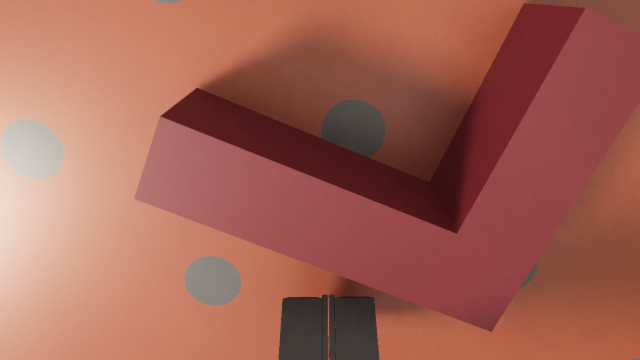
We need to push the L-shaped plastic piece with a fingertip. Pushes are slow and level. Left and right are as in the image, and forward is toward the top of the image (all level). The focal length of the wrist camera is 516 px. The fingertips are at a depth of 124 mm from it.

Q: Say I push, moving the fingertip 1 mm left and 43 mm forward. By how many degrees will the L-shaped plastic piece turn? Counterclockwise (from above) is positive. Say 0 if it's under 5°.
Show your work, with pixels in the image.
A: The push goes from (328, 322) to (325, 149).
In the image, it goes mostly up.
The center of mass is at (405, 176).
The push's line passes left of the center of mass.
Pushing up, left of the center of mass, turns it clockwise.
Answer: -29

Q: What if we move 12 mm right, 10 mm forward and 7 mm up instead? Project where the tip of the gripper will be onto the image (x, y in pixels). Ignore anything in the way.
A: (384, 306)
